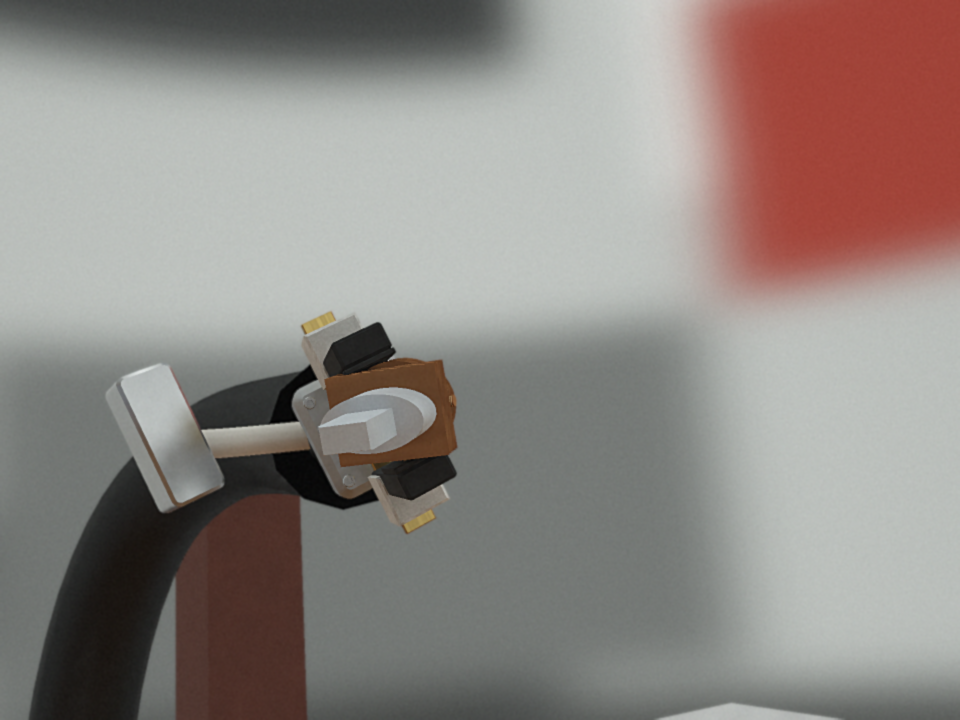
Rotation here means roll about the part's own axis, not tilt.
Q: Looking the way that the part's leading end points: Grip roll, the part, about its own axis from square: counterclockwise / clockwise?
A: Counterclockwise
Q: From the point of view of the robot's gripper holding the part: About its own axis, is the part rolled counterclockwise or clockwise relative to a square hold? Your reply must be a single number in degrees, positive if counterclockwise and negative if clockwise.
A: 18
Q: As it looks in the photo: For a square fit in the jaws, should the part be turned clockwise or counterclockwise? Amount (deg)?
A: Counterclockwise, 18°
